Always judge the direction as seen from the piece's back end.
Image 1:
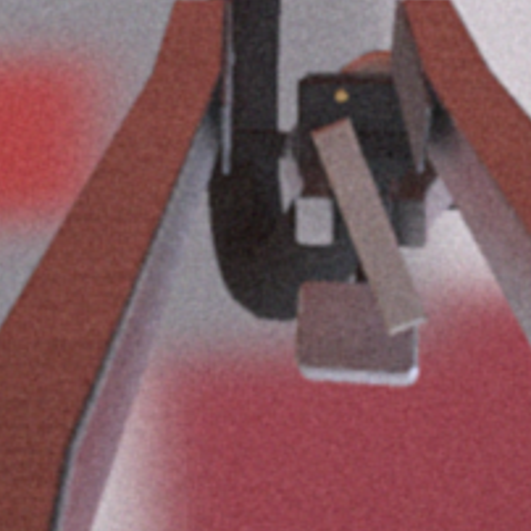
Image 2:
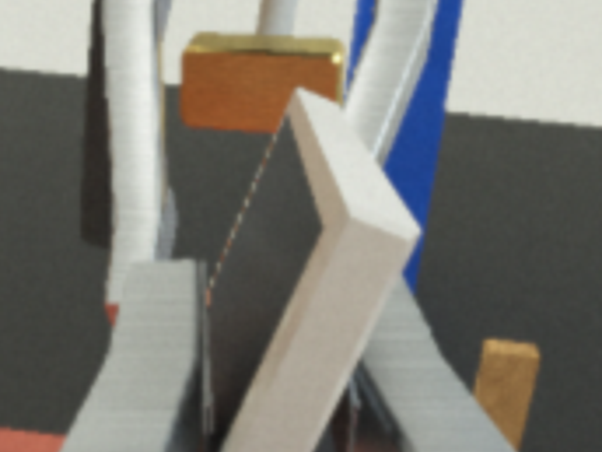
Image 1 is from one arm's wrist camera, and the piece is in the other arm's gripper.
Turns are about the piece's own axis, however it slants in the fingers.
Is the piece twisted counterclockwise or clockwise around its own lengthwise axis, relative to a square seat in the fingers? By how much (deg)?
Clockwise, 22°
